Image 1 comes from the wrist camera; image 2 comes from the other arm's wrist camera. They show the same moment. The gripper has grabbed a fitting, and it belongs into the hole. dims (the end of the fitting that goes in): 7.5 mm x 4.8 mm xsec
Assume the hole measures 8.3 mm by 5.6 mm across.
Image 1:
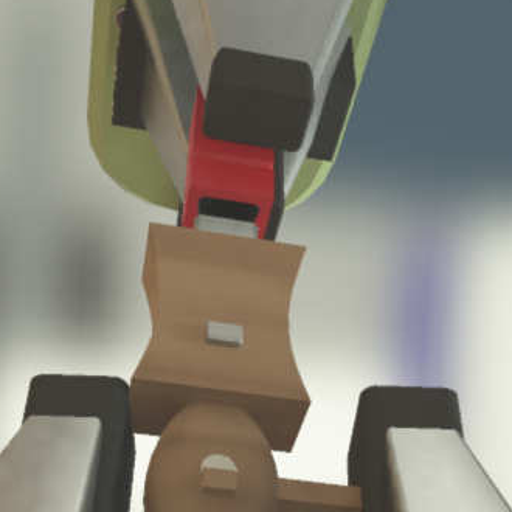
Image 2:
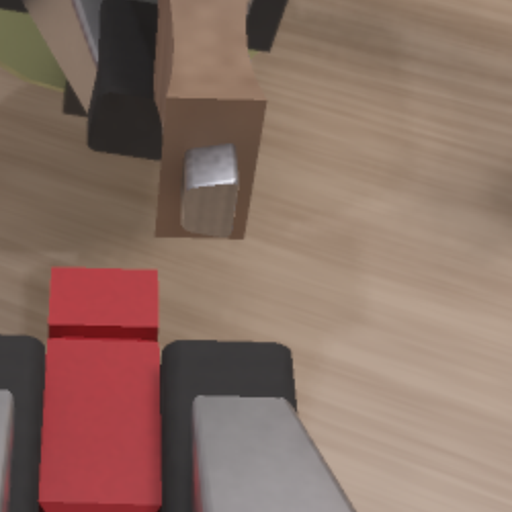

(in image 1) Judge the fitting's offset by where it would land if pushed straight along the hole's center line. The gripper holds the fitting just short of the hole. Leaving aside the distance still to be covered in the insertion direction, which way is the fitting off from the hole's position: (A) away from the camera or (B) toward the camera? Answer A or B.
B

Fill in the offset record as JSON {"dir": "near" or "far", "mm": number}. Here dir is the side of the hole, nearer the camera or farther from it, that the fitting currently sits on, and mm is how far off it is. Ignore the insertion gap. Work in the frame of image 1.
{"dir": "near", "mm": 9.9}
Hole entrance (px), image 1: [226, 216]
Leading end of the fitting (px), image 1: [223, 233]
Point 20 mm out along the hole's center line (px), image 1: [221, 325]
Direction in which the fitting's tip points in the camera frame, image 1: [0.02, -0.80, 0.60]
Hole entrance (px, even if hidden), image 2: [102, 313]
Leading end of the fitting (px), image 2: [209, 210]
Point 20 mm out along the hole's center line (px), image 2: [106, 153]
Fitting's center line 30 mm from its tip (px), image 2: [199, 13]
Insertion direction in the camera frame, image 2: [-0.03, 0.80, -0.61]
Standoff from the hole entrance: 14.4 mm
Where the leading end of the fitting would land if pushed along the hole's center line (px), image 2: [215, 328]
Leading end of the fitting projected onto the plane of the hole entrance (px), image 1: [227, 157]
